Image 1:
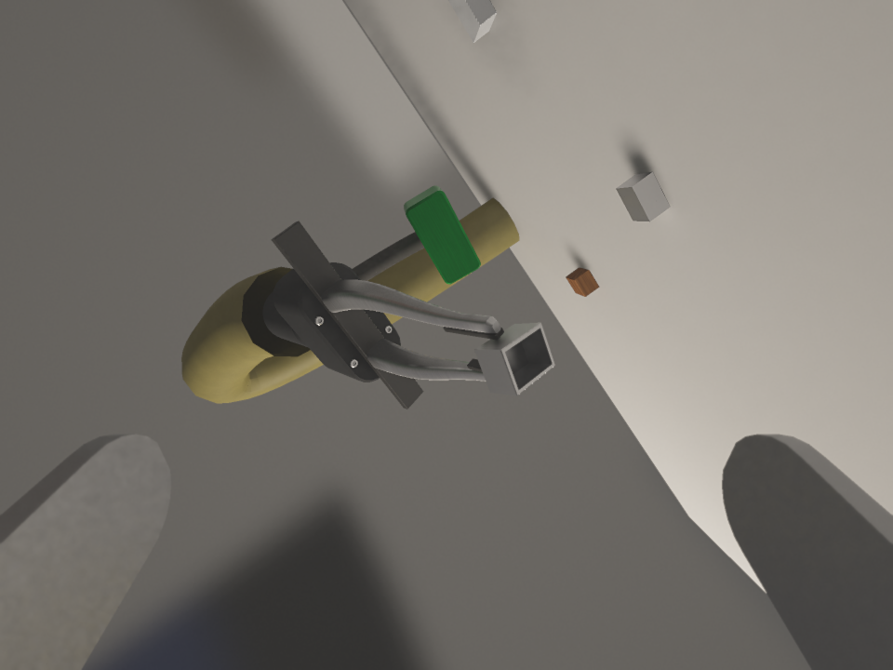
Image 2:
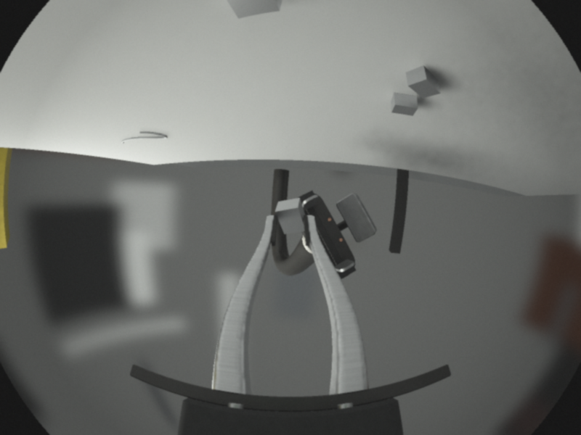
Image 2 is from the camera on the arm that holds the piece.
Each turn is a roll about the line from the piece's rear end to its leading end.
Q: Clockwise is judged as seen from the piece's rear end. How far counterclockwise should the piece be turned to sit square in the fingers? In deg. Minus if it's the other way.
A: -17.0
